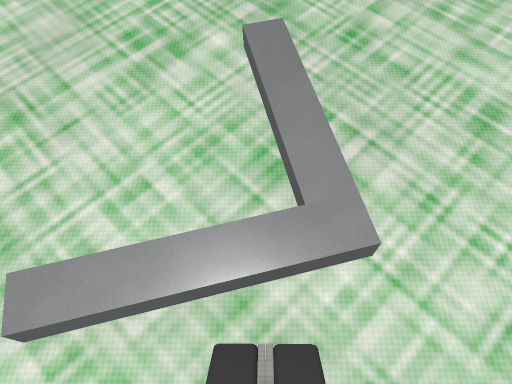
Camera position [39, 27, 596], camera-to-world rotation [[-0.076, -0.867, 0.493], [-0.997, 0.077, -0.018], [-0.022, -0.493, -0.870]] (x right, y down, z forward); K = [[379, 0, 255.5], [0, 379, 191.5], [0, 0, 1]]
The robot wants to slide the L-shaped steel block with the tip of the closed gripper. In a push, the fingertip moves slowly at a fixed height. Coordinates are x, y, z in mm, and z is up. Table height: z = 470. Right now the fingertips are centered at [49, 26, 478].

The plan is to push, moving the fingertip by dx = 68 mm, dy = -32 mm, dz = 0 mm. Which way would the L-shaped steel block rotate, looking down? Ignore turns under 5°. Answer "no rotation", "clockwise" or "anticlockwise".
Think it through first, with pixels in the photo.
The push goes from [265, 367] to [335, 162].
In the photo, it goes mostly up.
The center of mass is at [245, 183].
The push's line passes right of the center of mass.
Pushing up, right of the center of mass, turns it counterclockwise.
Answer: anticlockwise
